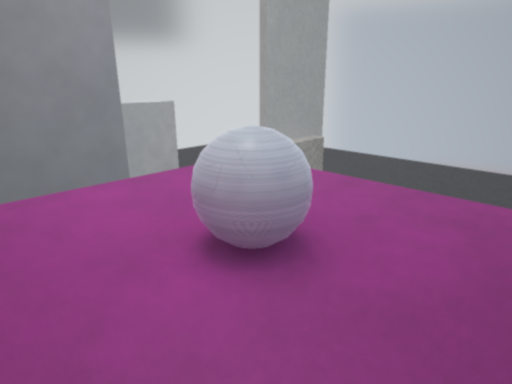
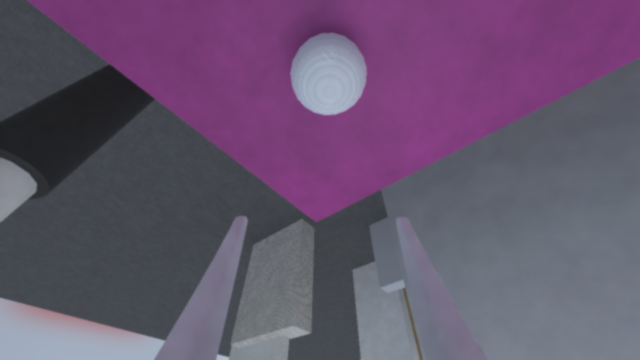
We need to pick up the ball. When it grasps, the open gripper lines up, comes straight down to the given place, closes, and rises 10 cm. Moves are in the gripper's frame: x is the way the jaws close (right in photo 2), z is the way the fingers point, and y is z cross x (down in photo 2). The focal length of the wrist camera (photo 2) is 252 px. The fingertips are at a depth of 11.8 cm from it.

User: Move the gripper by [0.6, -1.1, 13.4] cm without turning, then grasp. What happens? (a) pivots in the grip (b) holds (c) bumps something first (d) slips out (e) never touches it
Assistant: b
